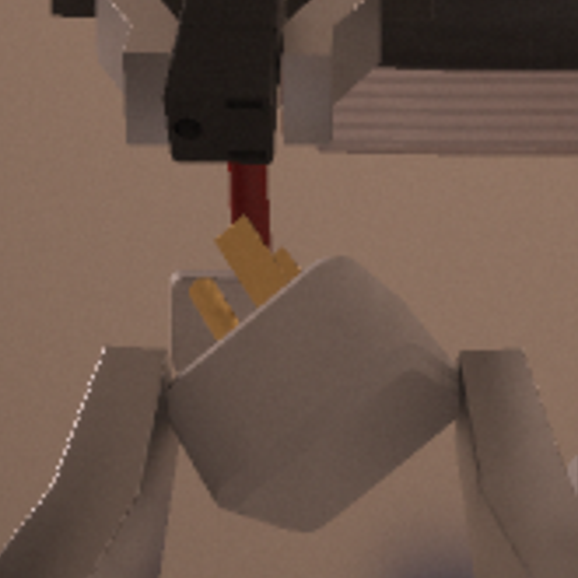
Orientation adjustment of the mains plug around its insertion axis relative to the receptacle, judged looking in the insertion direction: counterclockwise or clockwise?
clockwise
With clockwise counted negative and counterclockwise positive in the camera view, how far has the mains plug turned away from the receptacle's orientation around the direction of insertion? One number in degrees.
+30°
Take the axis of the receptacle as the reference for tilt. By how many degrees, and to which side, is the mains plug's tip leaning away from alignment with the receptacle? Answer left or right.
29 degrees, left
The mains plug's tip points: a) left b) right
a
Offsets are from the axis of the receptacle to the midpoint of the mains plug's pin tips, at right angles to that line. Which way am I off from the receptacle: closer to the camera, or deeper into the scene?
Closer to the camera.
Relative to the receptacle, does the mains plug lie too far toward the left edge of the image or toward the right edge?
It lies too far toward the right edge.
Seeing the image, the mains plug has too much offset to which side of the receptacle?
The right
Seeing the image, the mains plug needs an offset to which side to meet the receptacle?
The left
